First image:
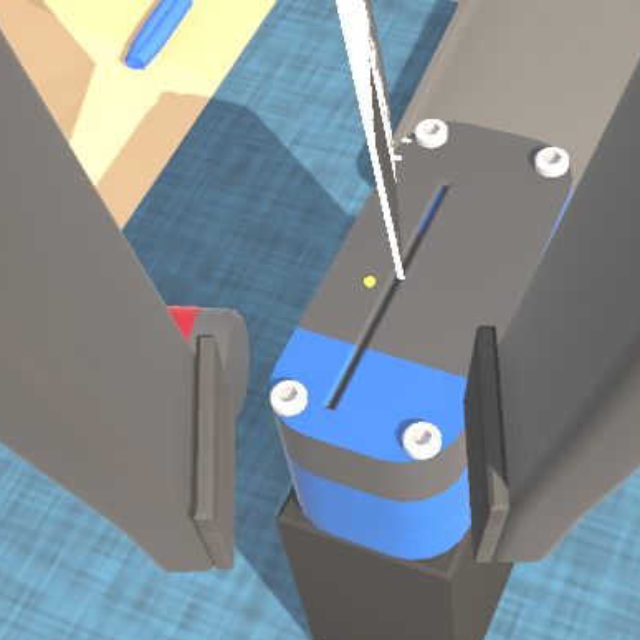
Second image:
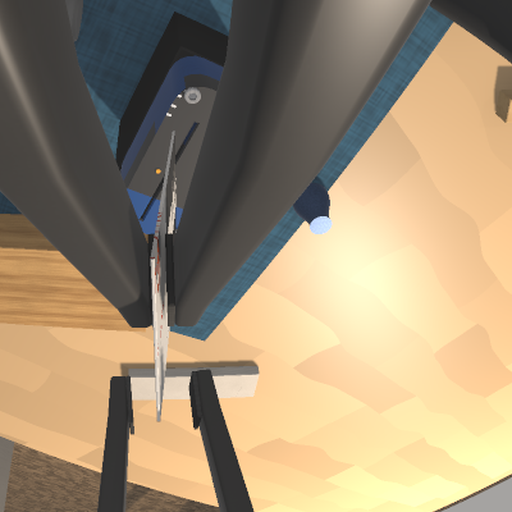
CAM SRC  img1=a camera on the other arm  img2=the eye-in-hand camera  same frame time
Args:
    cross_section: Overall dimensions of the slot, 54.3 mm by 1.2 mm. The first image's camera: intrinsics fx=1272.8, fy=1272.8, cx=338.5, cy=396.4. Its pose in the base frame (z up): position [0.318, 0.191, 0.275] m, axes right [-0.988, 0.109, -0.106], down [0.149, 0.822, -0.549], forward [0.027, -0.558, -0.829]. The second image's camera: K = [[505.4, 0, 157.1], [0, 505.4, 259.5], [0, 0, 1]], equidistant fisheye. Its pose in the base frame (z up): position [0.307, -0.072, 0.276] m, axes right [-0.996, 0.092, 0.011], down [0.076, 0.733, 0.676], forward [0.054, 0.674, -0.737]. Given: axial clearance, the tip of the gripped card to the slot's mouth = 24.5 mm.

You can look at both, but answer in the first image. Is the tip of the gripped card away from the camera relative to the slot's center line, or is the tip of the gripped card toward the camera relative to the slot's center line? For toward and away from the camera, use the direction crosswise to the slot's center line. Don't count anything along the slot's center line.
away
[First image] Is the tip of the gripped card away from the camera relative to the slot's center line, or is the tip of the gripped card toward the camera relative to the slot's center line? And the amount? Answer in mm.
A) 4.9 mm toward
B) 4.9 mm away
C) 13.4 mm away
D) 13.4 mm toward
B
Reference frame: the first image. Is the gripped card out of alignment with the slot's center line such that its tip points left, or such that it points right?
right
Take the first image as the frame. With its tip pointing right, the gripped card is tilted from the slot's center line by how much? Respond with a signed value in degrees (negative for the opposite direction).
5
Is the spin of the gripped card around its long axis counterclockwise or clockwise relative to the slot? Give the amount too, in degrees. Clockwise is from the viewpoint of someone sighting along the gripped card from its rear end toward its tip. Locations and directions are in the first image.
counterclockwise, 27°
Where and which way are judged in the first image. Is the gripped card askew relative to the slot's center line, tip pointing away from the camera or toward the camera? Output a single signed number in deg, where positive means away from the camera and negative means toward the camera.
-10
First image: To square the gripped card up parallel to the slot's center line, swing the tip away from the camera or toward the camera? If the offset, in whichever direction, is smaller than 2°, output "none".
away
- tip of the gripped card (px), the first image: (392, 173)
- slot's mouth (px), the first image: (390, 288)
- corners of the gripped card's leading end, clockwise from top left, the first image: (382, 89), (387, 88), (403, 273), (398, 274)
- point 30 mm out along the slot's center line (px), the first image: (377, 173)
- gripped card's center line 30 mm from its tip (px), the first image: (359, 15)
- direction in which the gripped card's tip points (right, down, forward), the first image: [0.20, 0.67, 0.71]
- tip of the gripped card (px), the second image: (174, 197)
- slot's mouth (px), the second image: (166, 174)
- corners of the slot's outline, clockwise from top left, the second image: (193, 124), (196, 126), (143, 218), (141, 217)
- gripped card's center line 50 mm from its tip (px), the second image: (166, 270)
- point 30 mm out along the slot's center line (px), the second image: (168, 216)
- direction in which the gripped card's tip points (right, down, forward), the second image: [0.08, -0.54, 0.84]
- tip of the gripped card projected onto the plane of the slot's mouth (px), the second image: (172, 164)
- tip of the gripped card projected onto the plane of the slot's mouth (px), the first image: (401, 265)
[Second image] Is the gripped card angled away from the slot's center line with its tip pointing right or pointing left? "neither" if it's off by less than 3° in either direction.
right
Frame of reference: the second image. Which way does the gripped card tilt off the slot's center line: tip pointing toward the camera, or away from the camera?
away
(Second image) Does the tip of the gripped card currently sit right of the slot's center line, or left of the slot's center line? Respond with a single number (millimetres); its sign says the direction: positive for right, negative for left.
2.6
